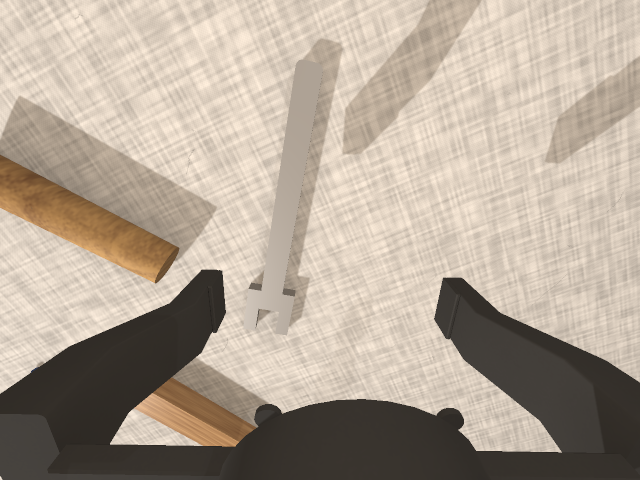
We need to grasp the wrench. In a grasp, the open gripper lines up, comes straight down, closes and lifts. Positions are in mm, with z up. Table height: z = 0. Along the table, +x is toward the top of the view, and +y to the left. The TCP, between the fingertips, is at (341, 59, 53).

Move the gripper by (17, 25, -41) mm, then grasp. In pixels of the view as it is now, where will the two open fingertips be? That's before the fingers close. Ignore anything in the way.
(196, 227) and (370, 234)

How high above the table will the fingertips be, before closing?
12 mm

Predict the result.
The fingers miss it, and close on air.

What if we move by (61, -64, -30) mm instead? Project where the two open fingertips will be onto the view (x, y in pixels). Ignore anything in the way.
(361, 147) and (562, 156)
